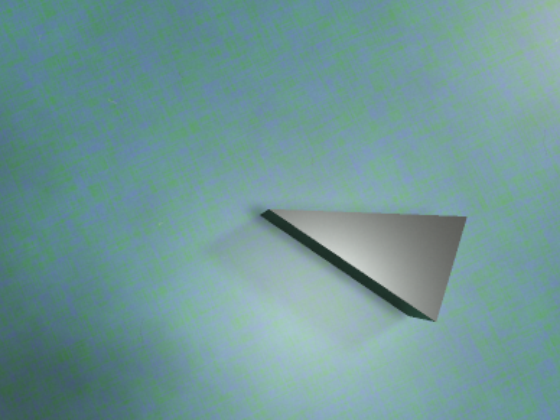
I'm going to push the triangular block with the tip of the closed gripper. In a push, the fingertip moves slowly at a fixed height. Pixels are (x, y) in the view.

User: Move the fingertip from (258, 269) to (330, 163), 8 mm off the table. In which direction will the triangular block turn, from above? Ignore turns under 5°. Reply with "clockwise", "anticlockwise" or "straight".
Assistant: clockwise
